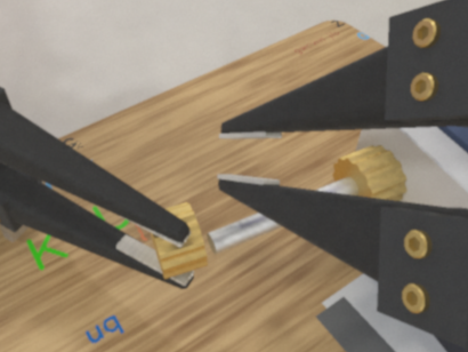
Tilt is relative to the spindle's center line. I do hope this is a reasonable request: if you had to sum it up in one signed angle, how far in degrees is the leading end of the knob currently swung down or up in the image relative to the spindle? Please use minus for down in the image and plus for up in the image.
-4.3°
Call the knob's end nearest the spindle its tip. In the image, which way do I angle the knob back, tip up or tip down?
Tip up
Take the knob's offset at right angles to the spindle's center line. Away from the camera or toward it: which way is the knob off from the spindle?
away
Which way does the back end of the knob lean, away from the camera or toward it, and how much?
Away from the camera, 4.5 degrees.
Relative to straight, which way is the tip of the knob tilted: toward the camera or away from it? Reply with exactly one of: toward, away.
toward
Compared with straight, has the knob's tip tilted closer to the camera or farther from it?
Closer to the camera.
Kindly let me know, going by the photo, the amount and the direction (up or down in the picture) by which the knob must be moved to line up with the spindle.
Down, 4.4 mm
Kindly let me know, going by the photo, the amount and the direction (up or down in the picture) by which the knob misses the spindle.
Up, 4.4 mm
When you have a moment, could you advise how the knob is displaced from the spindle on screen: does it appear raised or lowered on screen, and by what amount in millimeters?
Raised, 4.4 mm
